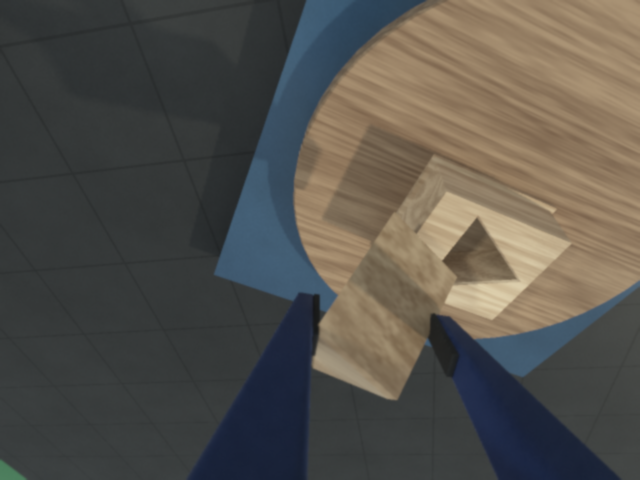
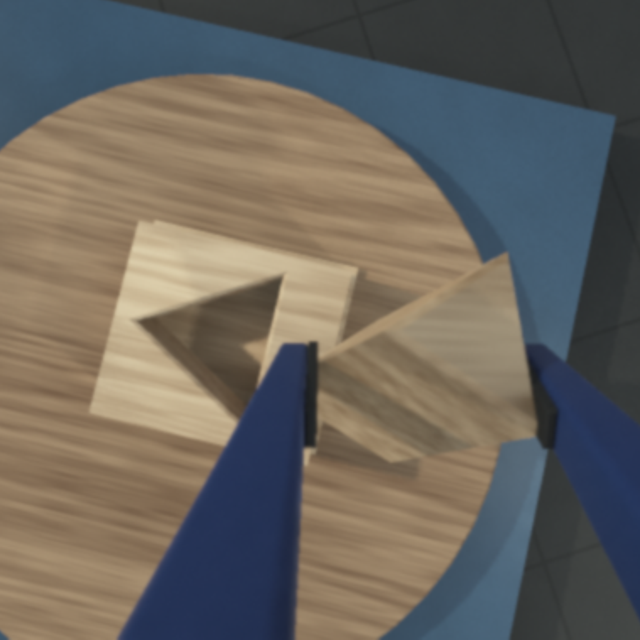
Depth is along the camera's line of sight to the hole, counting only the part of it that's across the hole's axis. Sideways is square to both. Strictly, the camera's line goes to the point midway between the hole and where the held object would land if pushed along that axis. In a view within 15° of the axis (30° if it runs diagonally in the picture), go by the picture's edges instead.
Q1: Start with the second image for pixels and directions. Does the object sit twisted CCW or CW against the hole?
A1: It sits twisted 13° CCW.

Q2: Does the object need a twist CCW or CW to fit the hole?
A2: It needs a 13° twist CW.

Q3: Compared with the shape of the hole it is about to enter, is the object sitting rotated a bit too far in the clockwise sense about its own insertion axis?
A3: No

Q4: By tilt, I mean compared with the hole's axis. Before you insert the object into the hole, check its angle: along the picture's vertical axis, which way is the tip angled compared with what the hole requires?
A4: Down

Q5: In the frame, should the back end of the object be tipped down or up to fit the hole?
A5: down

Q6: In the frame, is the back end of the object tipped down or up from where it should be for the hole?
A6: up

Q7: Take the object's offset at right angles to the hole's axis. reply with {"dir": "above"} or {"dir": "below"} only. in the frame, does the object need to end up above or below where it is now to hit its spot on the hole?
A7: {"dir": "above"}

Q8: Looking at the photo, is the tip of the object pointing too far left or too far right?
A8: It's pointing too far left.

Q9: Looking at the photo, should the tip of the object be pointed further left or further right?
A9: It should be pointed further right.

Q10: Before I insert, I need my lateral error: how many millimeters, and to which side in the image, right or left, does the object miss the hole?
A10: 28.9 mm, right

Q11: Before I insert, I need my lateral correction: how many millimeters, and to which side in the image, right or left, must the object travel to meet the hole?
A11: 28.9 mm, left

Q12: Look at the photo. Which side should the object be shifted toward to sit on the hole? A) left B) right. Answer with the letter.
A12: A
